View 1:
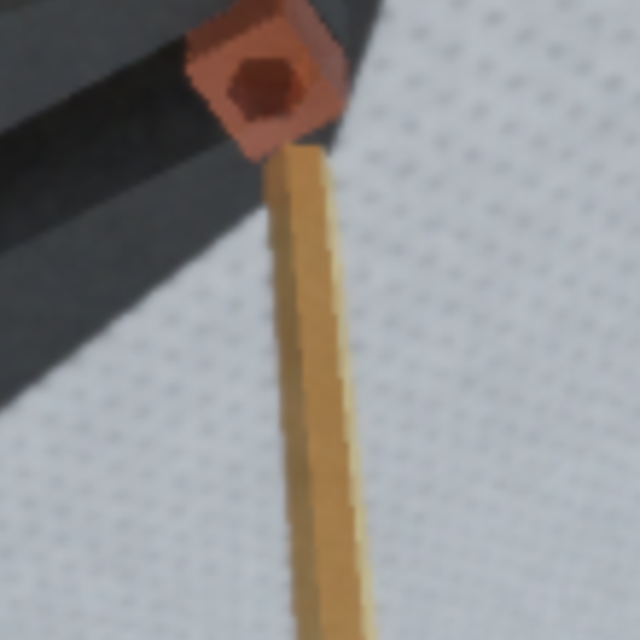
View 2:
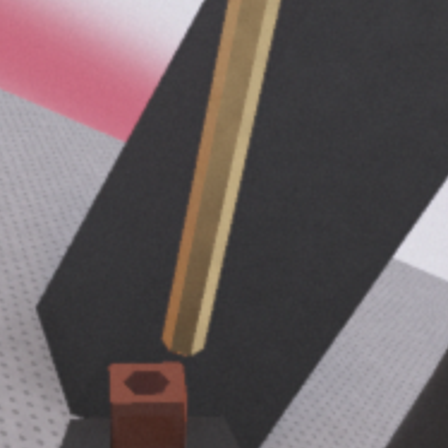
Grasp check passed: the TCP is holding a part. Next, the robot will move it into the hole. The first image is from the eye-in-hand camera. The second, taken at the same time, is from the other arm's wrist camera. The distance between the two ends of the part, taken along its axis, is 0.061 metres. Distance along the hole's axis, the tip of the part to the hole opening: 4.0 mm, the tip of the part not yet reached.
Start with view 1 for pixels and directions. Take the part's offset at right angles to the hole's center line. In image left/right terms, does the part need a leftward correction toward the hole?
Yes
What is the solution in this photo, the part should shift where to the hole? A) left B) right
A
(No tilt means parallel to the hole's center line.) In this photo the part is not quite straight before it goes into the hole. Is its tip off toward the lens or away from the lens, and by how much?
Toward the lens, 7°
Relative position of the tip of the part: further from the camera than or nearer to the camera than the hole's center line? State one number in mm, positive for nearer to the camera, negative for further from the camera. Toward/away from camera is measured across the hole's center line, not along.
-3
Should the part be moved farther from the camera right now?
No
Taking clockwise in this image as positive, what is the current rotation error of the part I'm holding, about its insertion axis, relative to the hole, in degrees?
+11°
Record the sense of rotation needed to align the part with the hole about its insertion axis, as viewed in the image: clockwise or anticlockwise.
anticlockwise
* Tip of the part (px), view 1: (298, 166)
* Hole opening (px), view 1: (265, 89)
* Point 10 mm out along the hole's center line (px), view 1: (259, 179)
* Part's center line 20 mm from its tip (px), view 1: (317, 409)
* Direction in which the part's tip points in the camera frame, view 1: [-0.06, -0.72, 0.69]
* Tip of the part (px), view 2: (182, 345)
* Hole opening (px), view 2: (147, 382)
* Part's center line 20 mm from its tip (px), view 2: (222, 153)
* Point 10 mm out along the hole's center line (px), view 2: (147, 293)
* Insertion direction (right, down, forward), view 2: [-0.01, 0.87, 0.49]
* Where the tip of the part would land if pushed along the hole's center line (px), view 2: (181, 380)
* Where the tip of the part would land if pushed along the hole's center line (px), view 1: (300, 130)
